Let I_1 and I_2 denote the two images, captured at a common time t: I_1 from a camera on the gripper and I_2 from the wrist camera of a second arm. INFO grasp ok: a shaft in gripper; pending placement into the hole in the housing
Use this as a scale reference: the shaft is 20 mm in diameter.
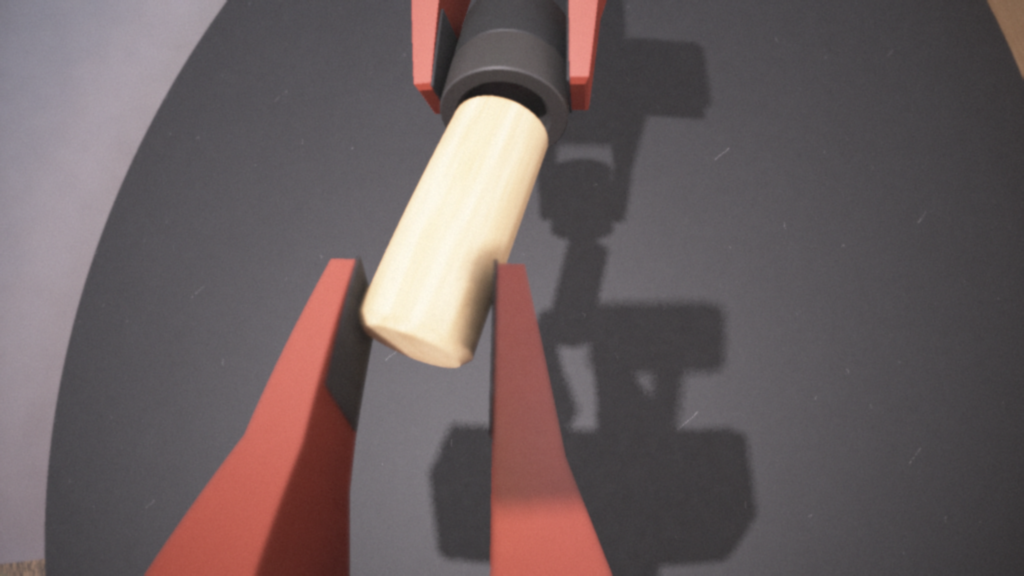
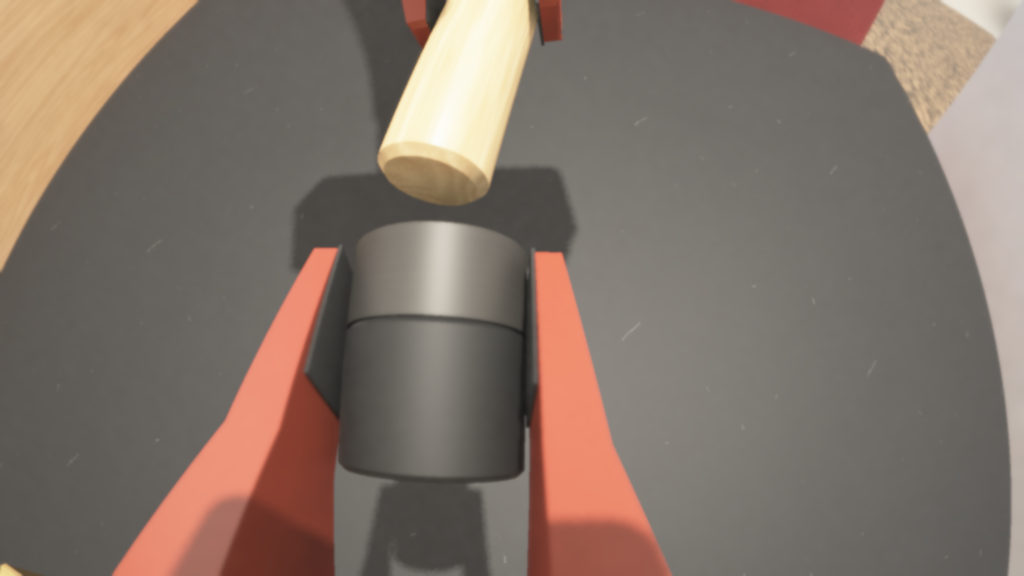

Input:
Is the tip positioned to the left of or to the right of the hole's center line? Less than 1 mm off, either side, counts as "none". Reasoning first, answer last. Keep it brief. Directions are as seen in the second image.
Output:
Tip at (429, 182), hole at (441, 256)
Gap along the axis ≈ 10.7 mm
Pushed straight in, it lands at (424, 239)
Its miss has a component of 18.7 px to the left
Scale that way ≈ 5.9 px/mm
Offset = 18.7 / 5.9 = 3.2 mm
Answer: Left

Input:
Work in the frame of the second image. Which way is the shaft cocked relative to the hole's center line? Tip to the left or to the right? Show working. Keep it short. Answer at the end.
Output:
Tip at (429, 182)
30 mm back along its center line: (474, 57)
If it were straight, that would be at (445, 57)
The difference has a component of 29.0 px to the right
At about 4.95 px/mm, that's 29.0 / 4.95 = 5.9 mm
Its back end leans asin(5.9 / 30) = 11° that way, so its tip points to the left
Answer: Left

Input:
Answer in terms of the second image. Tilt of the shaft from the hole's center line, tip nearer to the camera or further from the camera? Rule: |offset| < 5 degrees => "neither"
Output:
neither

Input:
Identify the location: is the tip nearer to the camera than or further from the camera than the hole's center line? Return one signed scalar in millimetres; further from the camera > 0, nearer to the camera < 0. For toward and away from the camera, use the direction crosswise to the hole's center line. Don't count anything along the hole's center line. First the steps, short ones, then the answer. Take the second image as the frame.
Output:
The second image: tip at (429, 182), hole at (441, 256)
The first image: tip at (502, 127), hole at (503, 117)
Let g be the gap along the axis, d the offset away from the second image's camera, and s the offset to the right in the second image
s ≈ -3.2 mm
In the second image it looks 12.5 mm out along the axis: 0.94 g - 0.35 d - 0.01 s = 12.5
In the first image it looks 2.2 mm out along the axis: 0.71 g + 0.65 d + 0.28 s = 2.2
Solving: g = 10.7 mm, d = -6.9 mm
Answer: -6.9
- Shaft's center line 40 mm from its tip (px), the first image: (430, 299)
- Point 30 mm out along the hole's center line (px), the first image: (487, 224)
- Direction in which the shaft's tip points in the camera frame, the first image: [0.29, -0.88, 0.38]
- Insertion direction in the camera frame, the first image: [0.10, -0.91, 0.41]
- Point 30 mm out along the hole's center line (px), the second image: (453, 119)
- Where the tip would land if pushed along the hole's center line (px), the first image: (507, 93)

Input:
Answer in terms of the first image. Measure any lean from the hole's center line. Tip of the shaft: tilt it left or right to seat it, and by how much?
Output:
Left by 11°
